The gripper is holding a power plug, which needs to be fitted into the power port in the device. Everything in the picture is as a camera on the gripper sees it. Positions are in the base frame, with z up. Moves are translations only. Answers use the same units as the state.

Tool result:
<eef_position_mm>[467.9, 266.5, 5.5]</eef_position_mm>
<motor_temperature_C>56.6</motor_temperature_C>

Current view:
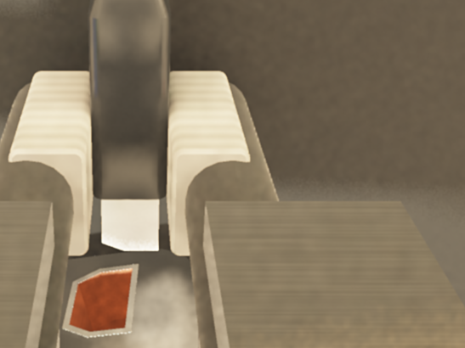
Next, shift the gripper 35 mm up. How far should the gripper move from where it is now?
[0.0, 0.0, 35.0]
